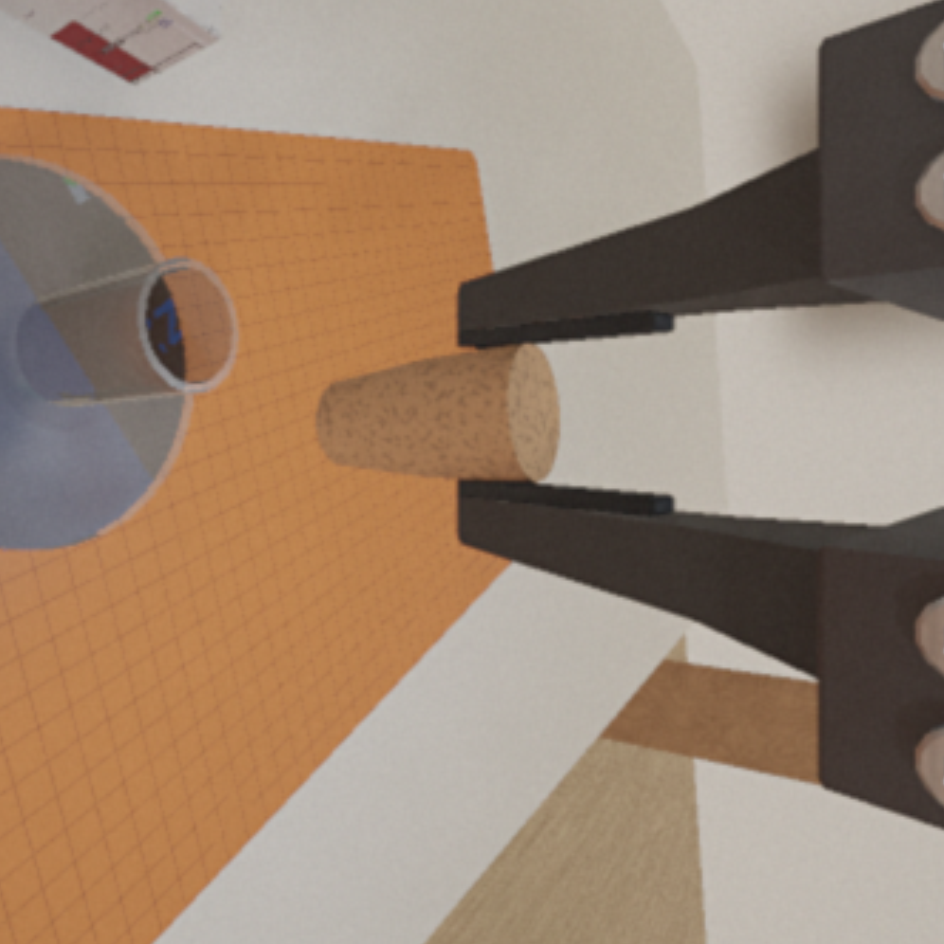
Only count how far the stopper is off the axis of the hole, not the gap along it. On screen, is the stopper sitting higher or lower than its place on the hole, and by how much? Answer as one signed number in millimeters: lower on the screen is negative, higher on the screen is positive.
-17 mm
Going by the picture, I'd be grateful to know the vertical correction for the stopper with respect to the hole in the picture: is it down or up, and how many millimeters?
Up, 17 mm
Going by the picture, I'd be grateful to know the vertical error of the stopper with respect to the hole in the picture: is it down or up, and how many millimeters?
Down, 17 mm
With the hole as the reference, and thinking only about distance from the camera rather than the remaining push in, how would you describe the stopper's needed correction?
Closer to the camera
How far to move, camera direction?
17 mm toward the camera.
